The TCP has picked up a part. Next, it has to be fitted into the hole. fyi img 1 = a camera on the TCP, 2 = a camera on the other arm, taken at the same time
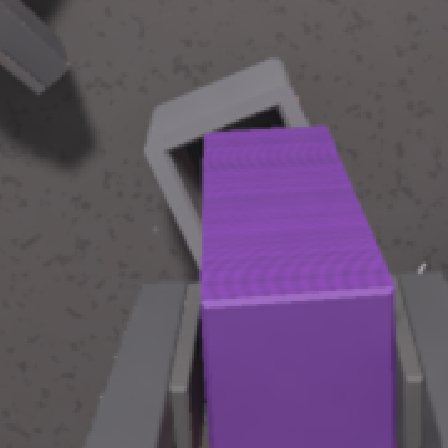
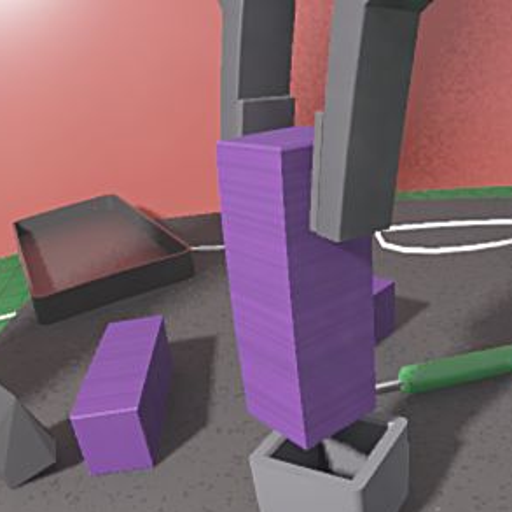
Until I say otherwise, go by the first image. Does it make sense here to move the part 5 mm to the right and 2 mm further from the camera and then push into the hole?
No. That move goes the wrong way. Turn the part 20° anticlockwise, as seen from its tail end. Shift the part 5 mm to the left and 2 mm further from the camera. Then push it straight in.
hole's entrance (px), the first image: [246, 182]
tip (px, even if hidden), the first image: [267, 185]
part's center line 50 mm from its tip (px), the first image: [286, 295]
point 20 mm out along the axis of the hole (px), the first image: [250, 217]
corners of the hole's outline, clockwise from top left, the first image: [168, 154], [278, 108], [321, 210], [215, 255]
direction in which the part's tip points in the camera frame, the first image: [-0.09, -0.21, 0.97]
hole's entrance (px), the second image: [330, 439]
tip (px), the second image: [312, 412]
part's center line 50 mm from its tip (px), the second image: [297, 239]
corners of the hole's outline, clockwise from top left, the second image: [312, 406], [389, 424], [351, 477], [267, 454]
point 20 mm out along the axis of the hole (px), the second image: [324, 378]
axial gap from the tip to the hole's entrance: 8 mm
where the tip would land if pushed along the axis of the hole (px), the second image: [314, 436]
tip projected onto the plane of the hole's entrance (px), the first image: [265, 172]
